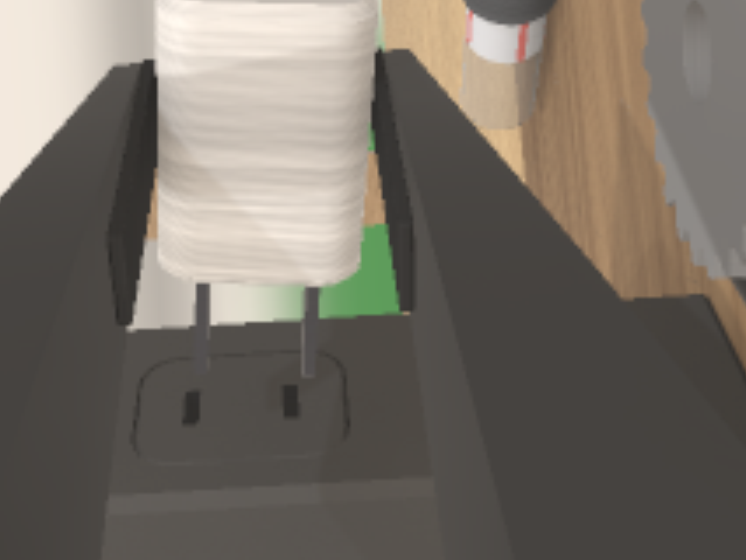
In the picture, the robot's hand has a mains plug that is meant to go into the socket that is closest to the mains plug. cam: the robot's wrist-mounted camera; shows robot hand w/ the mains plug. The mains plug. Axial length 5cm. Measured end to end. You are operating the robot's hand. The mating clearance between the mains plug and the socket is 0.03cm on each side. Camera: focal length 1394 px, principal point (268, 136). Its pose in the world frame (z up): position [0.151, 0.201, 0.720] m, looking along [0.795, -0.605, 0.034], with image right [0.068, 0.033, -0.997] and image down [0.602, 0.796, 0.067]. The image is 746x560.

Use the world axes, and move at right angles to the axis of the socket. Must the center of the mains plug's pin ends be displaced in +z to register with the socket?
yes
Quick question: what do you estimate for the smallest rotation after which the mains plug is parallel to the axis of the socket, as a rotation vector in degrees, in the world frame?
[-3, 6, 0]
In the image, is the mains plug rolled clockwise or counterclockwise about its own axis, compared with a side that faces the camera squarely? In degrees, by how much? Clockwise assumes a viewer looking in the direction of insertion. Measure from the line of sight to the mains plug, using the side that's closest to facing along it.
counterclockwise, 1°
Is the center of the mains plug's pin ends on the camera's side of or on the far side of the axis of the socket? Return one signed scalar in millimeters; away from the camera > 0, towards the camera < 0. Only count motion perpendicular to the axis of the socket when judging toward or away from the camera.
-6
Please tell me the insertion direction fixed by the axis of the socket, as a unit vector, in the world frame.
[0.90, 0.43, 0.00]
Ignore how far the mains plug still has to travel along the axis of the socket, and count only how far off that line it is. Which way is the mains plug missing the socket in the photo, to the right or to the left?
It's missing it to the right.
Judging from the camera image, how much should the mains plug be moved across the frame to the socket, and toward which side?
2 mm toward the left
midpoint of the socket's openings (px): (241, 404)
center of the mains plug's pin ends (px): (254, 361)
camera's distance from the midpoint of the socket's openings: 18.2 cm
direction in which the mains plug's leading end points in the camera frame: [-0.03, 0.89, 0.46]
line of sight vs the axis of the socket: 52°
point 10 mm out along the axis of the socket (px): (234, 340)
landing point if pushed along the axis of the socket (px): (262, 435)
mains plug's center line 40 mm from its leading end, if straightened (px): (224, 58)
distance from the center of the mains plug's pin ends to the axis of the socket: 7 mm
